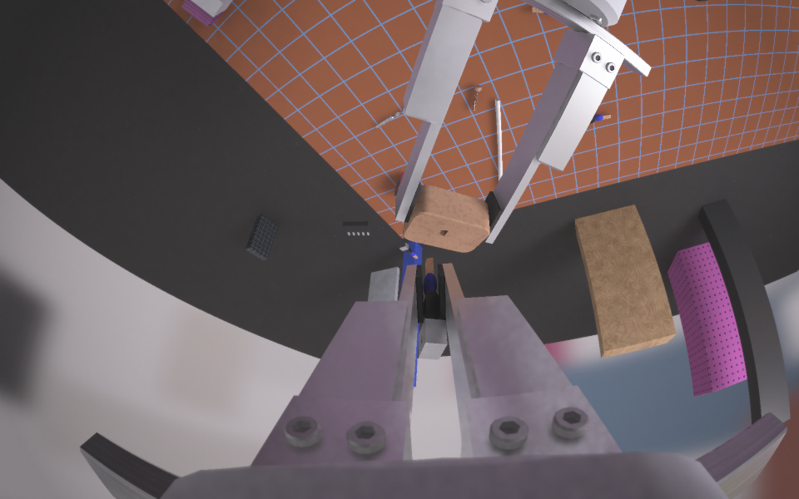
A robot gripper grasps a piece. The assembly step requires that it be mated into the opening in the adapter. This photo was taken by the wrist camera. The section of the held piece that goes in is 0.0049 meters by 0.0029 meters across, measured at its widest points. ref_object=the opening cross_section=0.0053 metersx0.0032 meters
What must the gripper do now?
Swing the piece's tail end 5° to the left and 19° further from the camera, pivoting on its tip. Twist it 9° clockwise, as seen from its tail end. Shift the piece 6.1 mm to the right and 4.6 mm nearer to the camera. Then slide it straight in.
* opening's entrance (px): (443, 232)
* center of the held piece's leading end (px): (428, 260)
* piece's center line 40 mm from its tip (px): (431, 335)
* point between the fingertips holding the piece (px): (430, 284)
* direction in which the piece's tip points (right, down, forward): [0.04, -0.68, 0.73]
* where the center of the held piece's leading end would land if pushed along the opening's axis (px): (430, 237)
